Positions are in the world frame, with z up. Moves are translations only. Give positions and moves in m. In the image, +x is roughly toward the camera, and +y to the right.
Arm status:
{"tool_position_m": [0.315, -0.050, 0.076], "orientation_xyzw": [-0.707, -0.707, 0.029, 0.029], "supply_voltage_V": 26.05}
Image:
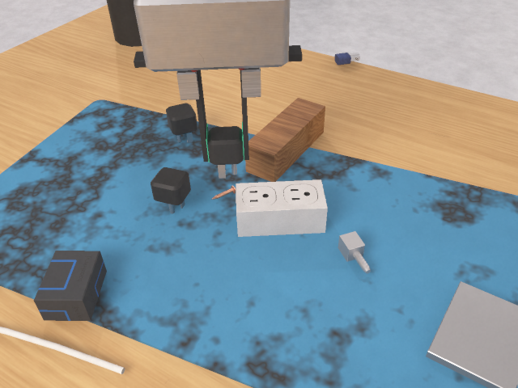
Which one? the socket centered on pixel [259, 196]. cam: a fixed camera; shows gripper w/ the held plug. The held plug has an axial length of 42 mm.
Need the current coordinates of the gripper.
[0.315, -0.050, 0.076]
